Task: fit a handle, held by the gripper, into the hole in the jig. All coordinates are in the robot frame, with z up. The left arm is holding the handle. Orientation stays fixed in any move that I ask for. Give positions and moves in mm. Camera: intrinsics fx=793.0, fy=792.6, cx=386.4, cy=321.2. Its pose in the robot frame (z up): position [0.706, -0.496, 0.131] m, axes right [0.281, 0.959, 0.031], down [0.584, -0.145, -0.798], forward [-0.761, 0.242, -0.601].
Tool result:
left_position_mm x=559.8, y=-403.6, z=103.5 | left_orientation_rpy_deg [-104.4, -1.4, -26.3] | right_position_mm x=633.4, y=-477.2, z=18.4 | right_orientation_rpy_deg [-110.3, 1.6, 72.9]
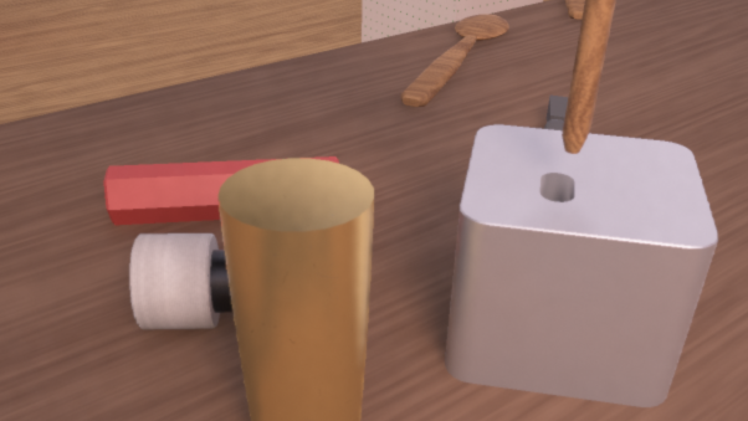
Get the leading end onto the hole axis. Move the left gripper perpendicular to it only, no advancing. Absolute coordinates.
x=559.0, y=-405.4, z=103.5
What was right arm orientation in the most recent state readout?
[-110.3, 1.6, 72.9]
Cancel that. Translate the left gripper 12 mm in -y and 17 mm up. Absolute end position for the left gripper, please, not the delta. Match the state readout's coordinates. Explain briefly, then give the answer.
Now at x=559.8, y=-403.6, z=103.5
Move by x=0.0, y=-12.0, z=17.0
x: 559.8 + 0.0 = 559.8
y: -403.6 - 12.0 = -415.6
z: 103.5 + 17.0 = 120.5
So: x=559.8, y=-415.6, z=120.5
